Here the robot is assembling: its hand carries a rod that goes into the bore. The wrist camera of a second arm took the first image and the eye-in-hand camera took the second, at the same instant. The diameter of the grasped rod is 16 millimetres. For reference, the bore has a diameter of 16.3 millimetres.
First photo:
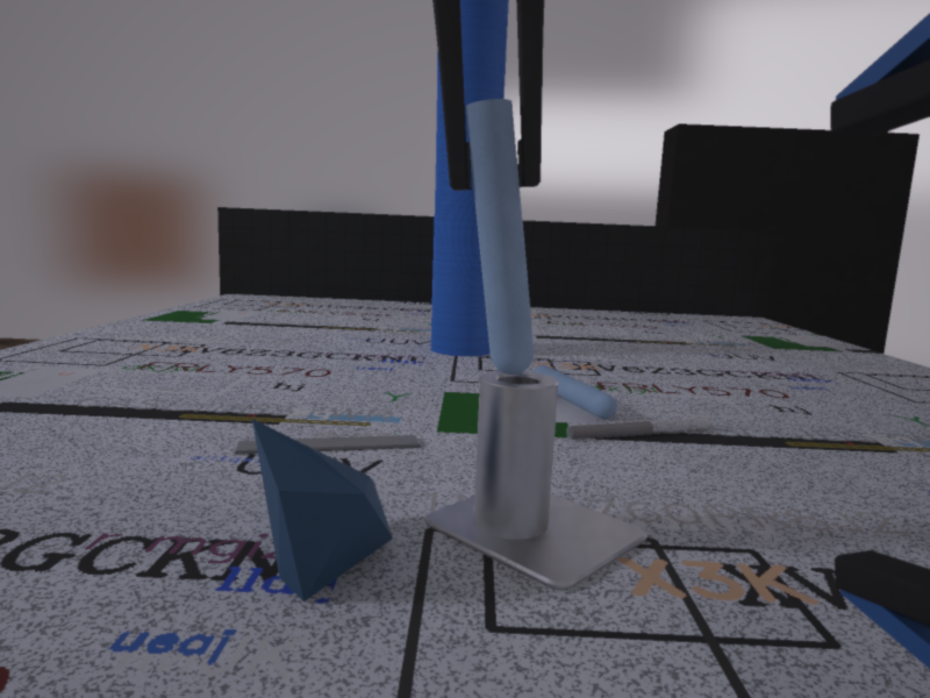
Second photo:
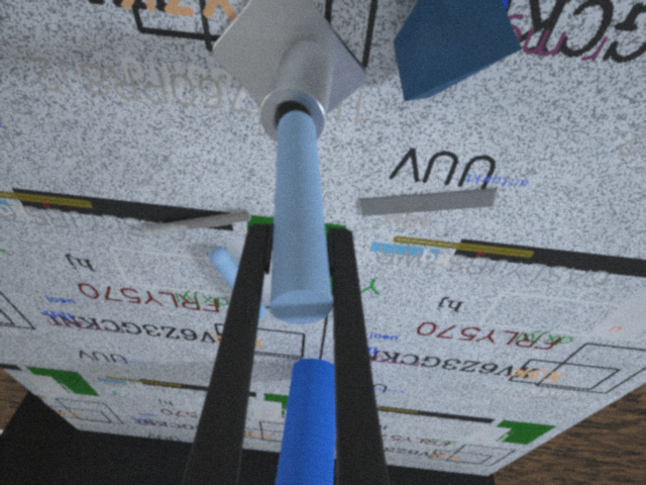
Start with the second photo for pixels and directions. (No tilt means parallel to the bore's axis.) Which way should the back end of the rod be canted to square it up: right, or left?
It should be canted left.

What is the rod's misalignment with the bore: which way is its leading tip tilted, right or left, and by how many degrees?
Left, 8 degrees

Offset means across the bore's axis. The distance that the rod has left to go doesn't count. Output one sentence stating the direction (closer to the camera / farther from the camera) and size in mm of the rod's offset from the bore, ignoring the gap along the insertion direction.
The rod is 1.1 mm closer to the camera.

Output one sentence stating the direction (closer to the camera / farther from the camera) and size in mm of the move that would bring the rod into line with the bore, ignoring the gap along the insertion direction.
Move it 1.1 mm farther from the camera.

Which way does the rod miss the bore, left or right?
right

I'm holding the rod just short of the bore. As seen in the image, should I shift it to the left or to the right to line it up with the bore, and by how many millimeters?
To the left, 1.9 mm

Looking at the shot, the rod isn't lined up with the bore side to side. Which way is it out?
Right
